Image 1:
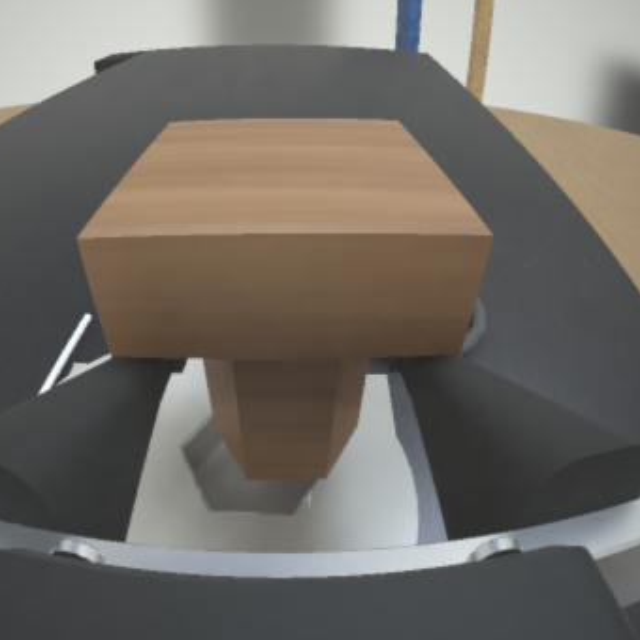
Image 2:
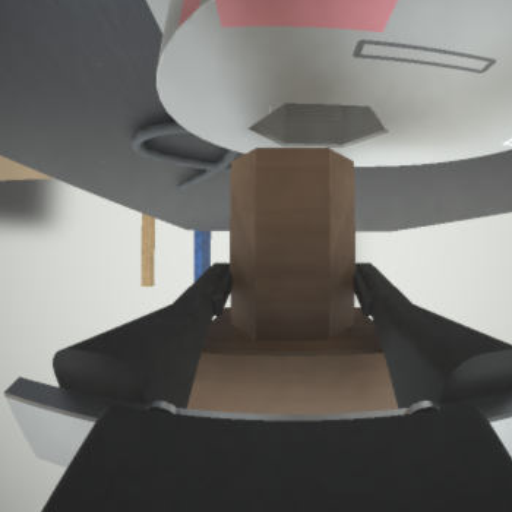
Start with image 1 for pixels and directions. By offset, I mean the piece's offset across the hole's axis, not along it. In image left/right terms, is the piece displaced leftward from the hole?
No
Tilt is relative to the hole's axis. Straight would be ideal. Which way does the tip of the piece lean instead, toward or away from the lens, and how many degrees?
Toward the lens, 2°
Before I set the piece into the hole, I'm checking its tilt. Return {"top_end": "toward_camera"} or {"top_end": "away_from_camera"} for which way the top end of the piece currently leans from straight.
{"top_end": "away_from_camera"}
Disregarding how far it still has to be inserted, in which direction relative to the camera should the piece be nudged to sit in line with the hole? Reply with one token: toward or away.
toward
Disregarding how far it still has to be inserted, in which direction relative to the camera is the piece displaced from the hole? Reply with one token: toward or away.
away
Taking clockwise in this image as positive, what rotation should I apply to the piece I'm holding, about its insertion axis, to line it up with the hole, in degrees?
+2°
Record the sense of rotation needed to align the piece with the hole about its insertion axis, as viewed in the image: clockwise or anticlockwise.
clockwise
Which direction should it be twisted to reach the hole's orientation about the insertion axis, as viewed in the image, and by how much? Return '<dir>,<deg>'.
clockwise,2
